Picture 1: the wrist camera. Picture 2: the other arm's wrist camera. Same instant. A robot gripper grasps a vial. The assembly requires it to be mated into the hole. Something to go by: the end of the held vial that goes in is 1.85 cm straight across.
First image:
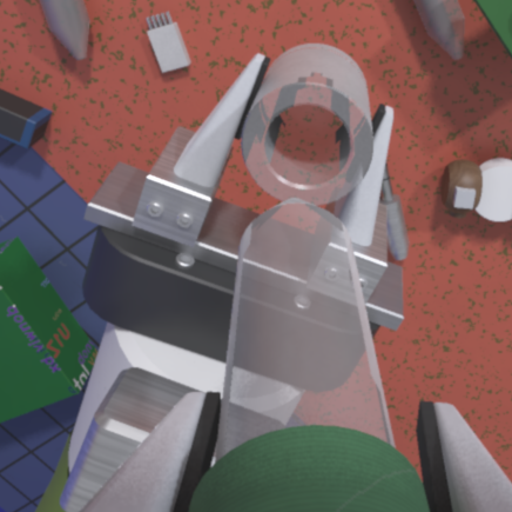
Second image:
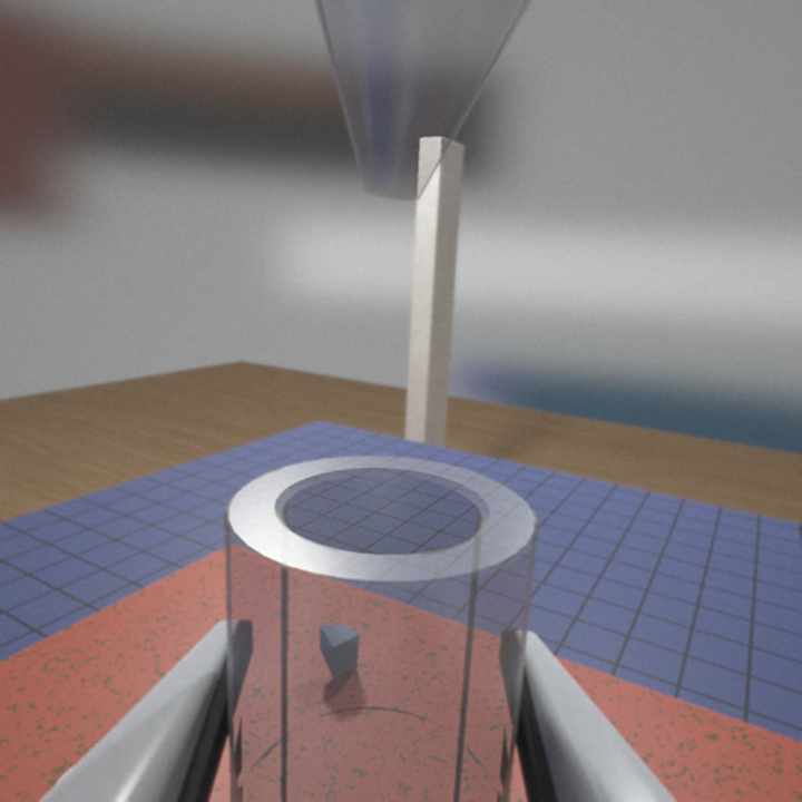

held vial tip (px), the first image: (293, 209)
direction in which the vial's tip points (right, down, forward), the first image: [-0.09, -0.37, 0.93]
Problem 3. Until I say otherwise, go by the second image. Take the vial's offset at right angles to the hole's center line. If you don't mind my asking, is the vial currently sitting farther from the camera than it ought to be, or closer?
closer
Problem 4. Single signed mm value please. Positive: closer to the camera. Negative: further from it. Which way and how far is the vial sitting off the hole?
2
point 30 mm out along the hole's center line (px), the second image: (397, 182)
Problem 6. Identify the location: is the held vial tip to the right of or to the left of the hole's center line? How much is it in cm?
0.0 cm
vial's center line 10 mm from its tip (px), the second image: (408, 68)
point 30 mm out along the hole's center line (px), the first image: (298, 205)
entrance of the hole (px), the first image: (307, 147)
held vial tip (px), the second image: (392, 195)
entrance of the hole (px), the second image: (383, 504)
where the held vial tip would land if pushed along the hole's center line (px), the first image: (303, 152)
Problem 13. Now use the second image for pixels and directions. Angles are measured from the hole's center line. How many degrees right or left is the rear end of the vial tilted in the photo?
5° right.
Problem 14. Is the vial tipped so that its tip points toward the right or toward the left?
Its tip points toward the left.
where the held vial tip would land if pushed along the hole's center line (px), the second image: (379, 510)
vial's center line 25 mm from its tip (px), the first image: (297, 283)
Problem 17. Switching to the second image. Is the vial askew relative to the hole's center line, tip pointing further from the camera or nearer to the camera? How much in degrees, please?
2 deg nearer
